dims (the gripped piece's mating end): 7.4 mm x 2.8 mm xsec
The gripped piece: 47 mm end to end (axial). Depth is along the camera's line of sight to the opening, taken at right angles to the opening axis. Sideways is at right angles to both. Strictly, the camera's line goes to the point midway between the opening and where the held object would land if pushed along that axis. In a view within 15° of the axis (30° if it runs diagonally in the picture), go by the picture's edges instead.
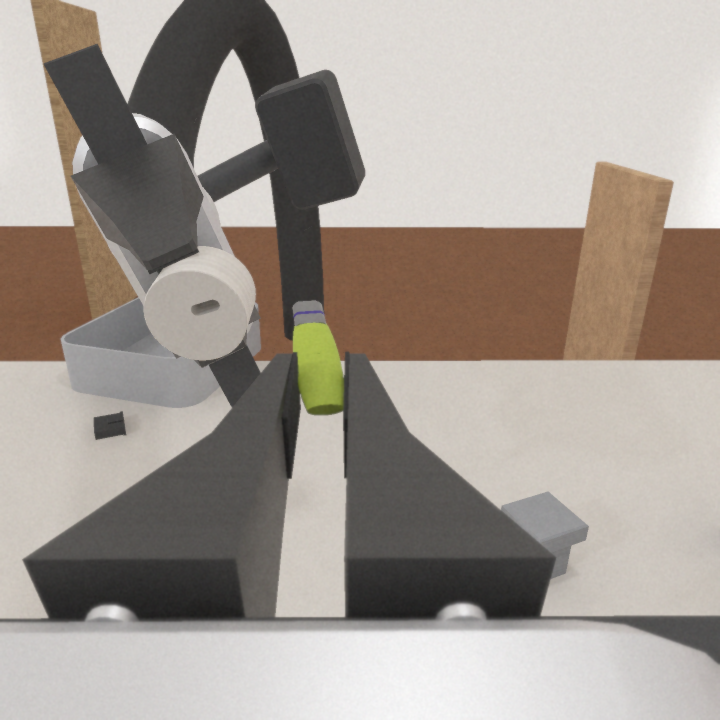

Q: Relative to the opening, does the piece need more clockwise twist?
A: No.
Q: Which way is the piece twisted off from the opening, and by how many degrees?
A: Clockwise, 18.3°
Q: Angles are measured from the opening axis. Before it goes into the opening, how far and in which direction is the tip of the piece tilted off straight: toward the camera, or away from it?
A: 5.7° away from the camera
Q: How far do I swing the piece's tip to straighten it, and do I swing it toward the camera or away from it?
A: 5.7°, toward the camera
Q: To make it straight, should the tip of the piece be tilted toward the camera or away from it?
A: The tip should be tilted 5.7° toward the camera.
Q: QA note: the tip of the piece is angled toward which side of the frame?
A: Left
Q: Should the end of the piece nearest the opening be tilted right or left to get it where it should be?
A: right
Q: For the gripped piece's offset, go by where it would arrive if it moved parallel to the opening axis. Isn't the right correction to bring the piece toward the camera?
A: No
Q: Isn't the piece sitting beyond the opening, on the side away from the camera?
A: No
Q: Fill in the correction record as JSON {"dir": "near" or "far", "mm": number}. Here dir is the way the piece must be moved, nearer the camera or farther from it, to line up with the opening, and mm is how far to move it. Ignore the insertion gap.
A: {"dir": "far", "mm": 10.7}
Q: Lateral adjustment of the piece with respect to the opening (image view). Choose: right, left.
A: Left
